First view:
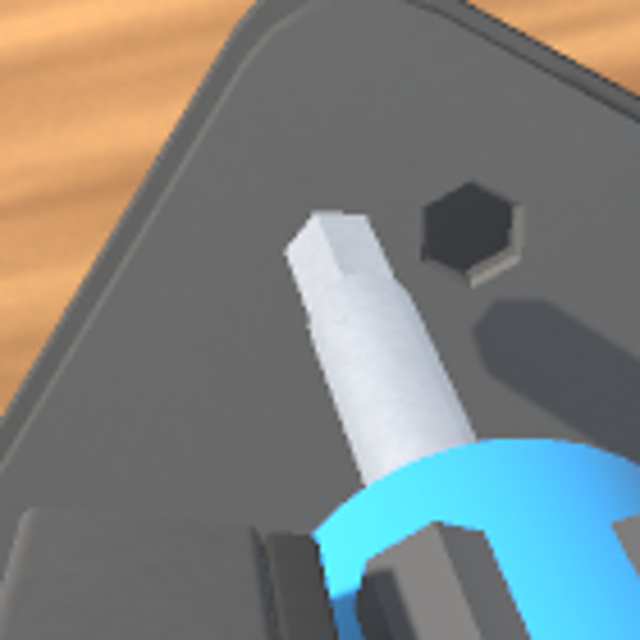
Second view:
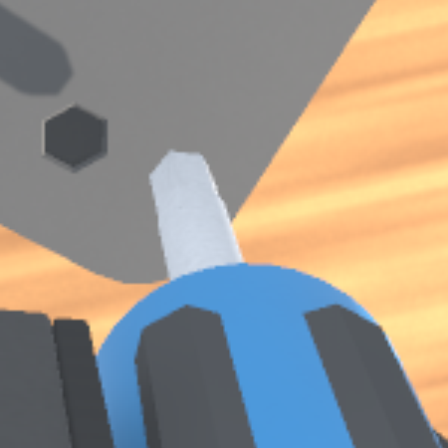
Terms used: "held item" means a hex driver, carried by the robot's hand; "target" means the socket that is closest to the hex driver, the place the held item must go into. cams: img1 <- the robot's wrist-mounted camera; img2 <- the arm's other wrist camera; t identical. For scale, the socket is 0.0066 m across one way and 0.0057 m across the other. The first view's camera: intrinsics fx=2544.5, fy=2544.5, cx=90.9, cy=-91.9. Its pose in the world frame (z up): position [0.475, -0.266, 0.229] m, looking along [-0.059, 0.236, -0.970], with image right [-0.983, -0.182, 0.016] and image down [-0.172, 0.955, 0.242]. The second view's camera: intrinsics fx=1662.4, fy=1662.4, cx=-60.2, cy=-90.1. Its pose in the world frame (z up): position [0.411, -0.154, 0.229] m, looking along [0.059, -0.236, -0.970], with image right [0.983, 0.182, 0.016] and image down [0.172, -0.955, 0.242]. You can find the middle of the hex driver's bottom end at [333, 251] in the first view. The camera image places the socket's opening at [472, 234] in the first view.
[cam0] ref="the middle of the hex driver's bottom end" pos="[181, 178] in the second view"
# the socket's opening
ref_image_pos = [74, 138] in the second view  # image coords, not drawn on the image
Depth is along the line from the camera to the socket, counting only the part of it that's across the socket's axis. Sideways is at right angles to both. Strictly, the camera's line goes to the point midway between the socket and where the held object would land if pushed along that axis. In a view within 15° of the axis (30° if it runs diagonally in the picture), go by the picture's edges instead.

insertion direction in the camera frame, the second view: [-0.02, -0.24, 0.97]
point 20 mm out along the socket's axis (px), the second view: [95, 223]
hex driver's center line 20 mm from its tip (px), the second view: [204, 264]
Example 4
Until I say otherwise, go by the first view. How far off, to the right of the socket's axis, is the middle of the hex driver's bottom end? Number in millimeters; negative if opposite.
-9
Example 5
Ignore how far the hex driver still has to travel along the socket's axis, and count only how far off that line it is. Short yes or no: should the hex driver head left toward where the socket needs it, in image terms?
No
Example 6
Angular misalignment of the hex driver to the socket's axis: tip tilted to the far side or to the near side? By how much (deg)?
3° to the near side
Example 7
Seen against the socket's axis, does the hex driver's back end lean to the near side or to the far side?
far side
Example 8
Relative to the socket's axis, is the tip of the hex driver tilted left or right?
left
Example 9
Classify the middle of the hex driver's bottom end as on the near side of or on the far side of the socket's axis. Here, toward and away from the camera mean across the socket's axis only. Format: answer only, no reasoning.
near side
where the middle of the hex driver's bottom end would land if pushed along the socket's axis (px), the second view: [171, 151]
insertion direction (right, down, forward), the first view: [-0.02, -0.24, 0.97]
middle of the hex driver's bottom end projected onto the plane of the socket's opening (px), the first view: [322, 213]
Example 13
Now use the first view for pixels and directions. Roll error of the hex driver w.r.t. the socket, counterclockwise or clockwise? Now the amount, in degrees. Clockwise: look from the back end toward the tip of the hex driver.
23° counterclockwise
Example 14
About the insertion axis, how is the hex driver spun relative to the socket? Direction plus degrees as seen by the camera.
CCW 23°
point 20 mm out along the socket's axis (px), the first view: [528, 362]
